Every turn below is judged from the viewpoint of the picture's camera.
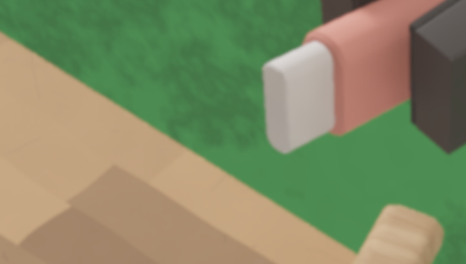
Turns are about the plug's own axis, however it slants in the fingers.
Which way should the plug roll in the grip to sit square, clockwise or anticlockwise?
clockwise

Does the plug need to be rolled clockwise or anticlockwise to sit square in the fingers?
clockwise
